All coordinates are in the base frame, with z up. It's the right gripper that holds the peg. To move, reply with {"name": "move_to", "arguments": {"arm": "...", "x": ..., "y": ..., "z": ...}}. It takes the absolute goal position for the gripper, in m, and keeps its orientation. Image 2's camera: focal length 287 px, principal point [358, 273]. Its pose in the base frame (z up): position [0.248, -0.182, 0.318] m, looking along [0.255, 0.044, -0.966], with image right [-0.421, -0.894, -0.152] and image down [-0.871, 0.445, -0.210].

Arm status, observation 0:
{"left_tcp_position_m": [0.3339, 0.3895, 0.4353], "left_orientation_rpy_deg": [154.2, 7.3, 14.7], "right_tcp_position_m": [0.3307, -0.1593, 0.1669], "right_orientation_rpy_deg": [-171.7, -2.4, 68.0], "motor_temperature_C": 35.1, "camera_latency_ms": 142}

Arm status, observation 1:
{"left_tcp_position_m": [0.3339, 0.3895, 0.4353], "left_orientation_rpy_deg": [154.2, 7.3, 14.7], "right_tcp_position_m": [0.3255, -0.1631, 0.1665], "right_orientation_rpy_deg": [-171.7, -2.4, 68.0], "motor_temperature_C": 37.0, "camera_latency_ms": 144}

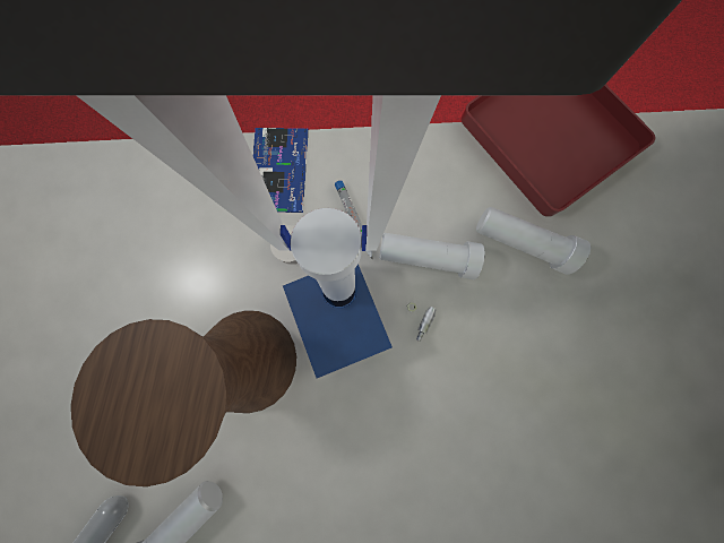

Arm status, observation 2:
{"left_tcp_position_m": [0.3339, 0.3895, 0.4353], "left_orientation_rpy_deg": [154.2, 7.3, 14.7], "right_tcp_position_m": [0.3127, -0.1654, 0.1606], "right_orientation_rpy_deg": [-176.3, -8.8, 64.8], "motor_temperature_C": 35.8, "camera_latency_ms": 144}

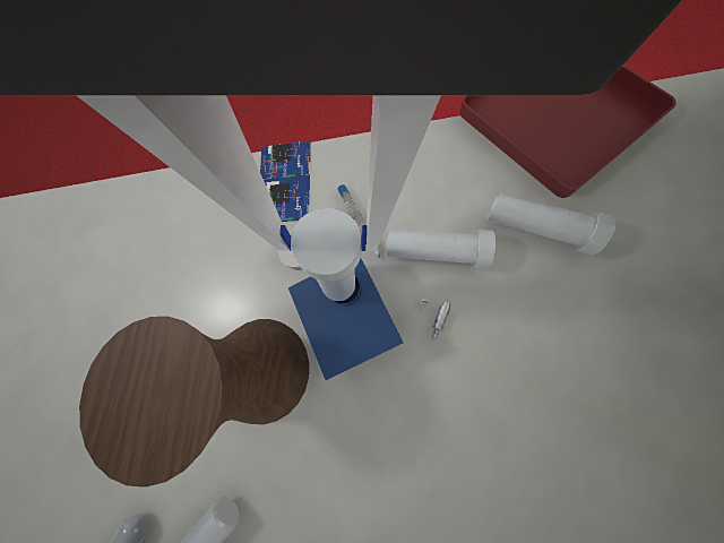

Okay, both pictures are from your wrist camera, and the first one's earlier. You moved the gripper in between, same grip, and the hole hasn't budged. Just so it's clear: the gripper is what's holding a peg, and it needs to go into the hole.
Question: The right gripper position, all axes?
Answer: [0.3127, -0.1654, 0.1606]
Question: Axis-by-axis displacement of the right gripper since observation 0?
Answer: [-0.0180, -0.0061, -0.0063]
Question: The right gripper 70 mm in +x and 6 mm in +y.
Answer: {"name": "move_to", "arguments": {"arm": "right", "x": 0.3827, "y": -0.1594, "z": 0.1606}}
